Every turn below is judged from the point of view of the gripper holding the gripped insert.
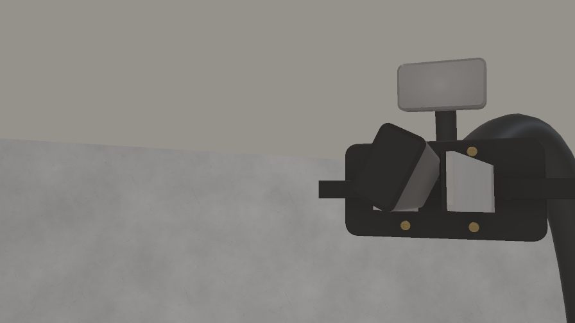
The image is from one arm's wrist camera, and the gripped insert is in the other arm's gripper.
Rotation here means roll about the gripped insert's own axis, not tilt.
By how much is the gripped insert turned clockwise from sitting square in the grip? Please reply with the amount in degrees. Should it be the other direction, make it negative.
-27
